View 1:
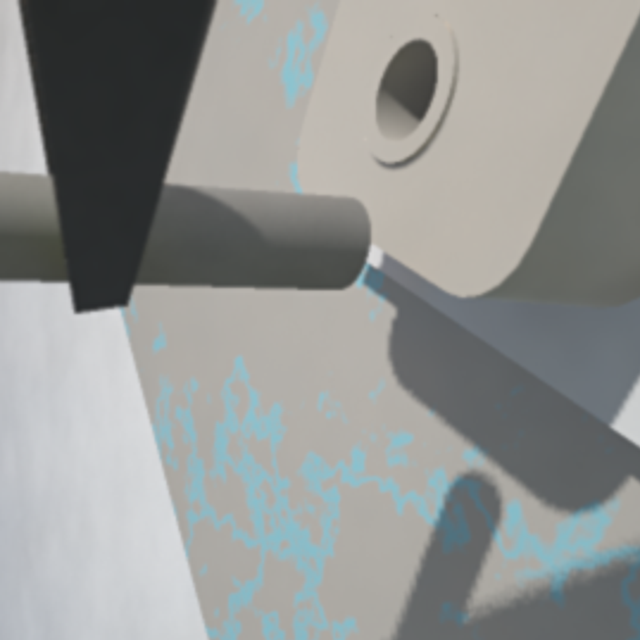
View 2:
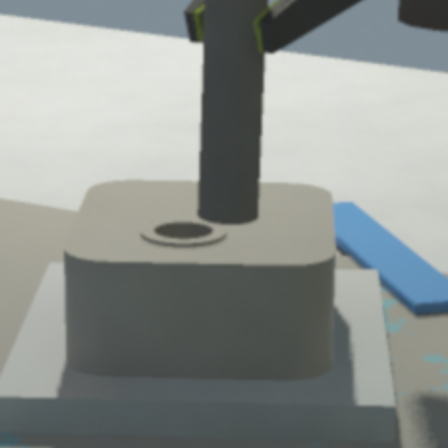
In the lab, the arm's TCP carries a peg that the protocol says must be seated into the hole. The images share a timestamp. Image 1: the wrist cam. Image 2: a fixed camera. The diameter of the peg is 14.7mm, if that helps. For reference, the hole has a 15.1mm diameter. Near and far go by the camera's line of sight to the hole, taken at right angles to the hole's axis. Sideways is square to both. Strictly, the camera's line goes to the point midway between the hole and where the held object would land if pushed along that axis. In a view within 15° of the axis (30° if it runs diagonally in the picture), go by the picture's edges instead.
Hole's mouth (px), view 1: [405, 91]
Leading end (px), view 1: [342, 244]
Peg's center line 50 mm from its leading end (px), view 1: [59, 230]
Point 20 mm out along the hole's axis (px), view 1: [303, 72]
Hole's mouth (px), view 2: [183, 230]
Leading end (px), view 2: [227, 215]
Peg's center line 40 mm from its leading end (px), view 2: [234, 50]
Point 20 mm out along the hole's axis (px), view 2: [183, 153]
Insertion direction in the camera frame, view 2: [-0.01, 0.95, 0.32]
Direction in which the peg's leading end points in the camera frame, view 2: [-0.04, 0.94, 0.35]
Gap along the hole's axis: 1.1 cm
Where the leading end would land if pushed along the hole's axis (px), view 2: [227, 257]
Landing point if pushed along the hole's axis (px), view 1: [394, 249]
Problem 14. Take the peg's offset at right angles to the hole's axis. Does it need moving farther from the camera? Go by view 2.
Yes.
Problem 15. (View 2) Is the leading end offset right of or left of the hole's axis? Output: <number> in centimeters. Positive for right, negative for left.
1.1
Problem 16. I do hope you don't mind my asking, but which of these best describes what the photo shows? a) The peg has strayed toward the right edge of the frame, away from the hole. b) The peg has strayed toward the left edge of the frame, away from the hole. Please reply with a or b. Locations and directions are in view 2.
a
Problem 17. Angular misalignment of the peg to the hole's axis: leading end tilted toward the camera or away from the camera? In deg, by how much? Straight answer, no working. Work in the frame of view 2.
Away, 2 degrees
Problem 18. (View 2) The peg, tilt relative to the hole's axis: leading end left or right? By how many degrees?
Left, 2 degrees
